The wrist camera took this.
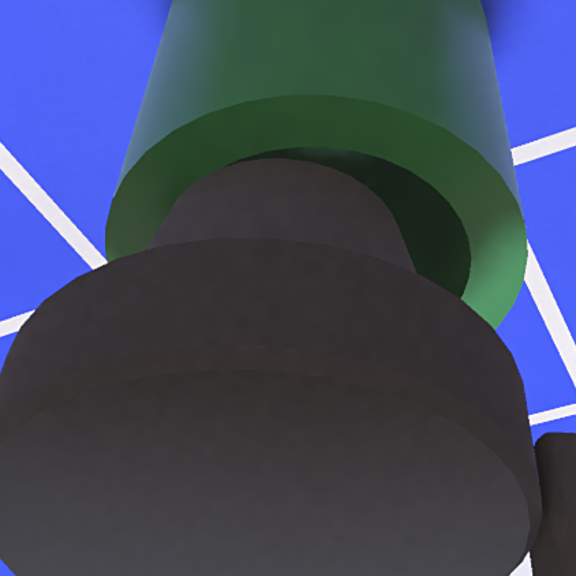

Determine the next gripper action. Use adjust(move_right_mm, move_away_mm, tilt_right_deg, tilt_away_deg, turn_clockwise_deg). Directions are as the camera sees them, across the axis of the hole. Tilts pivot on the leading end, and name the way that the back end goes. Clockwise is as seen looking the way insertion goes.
adjust(3.3, 2.1, 0, 0, 0)
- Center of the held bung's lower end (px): (283, 251)
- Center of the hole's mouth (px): (317, 268)
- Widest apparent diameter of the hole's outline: 308 px
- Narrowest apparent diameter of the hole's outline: 217 px
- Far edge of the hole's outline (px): (308, 364)
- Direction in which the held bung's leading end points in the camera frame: [0.00, -0.67, 0.74]
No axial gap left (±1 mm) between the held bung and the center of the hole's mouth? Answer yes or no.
Yes
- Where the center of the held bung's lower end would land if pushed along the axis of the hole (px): (283, 250)
